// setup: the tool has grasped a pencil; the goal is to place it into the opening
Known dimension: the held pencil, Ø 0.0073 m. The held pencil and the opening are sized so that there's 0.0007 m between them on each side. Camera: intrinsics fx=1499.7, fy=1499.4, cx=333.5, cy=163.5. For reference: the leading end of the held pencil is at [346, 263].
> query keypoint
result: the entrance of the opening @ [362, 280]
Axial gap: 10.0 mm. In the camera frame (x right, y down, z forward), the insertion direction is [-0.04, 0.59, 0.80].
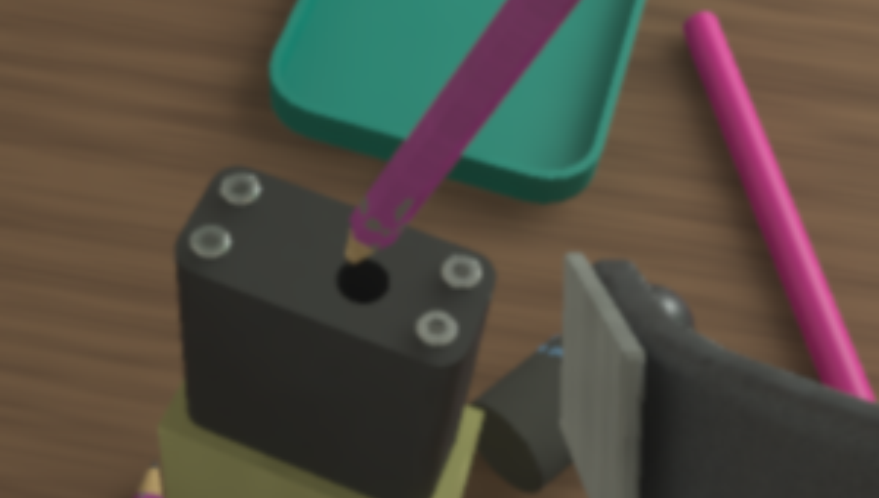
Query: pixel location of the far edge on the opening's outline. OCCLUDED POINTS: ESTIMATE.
[365, 257]
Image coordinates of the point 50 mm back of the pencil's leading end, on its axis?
[499, 58]
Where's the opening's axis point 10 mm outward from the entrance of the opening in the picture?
[366, 245]
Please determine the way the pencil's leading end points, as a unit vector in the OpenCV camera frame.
[-0.37, 0.56, 0.74]
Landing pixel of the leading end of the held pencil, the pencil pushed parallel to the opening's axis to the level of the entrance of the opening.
[343, 298]
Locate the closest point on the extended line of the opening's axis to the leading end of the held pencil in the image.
[366, 245]
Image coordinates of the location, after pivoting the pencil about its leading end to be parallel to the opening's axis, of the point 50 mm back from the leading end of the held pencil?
[367, 42]
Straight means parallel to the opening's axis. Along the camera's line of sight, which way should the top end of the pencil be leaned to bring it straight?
Toward the camera
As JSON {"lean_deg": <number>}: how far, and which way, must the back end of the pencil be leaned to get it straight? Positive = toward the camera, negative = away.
{"lean_deg": 2}
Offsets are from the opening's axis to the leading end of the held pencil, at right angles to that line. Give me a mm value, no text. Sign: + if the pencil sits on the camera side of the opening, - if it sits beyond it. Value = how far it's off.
3.6
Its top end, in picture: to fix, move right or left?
left
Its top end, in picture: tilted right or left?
right
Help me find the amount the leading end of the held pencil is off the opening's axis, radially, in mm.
4.5 mm
